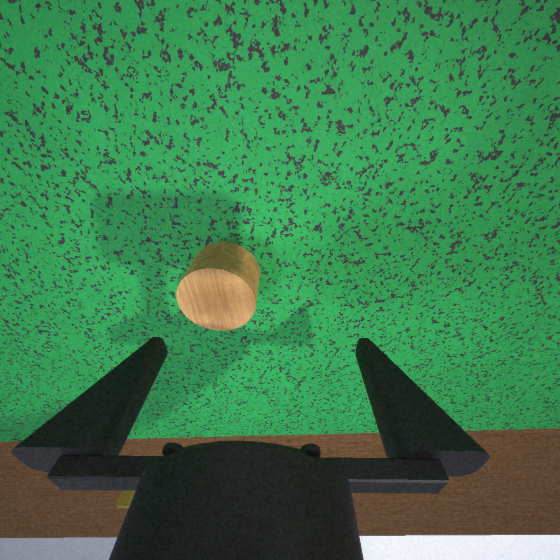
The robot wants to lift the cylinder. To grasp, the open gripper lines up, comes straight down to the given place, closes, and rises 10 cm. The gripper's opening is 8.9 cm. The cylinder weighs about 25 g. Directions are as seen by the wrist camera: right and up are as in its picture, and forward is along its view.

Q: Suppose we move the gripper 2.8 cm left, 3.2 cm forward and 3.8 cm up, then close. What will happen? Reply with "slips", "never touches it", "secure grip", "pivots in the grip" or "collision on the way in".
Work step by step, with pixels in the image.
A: Open fingertips: [143, 267] and [293, 268]
Their height above the table: 0.8 cm
Way in: clear.
The fingers overlap it by 2.3 cm from their tips.
Width at the pads: 4.1 cm
Once gripped, the pads press on it about 10° from head-on.
Weight: about 25 g
Center of mass: [222, 285], 0.8 cm horizontally from the middle of where it's gripped
The pads can hold that.
Answer: secure grip
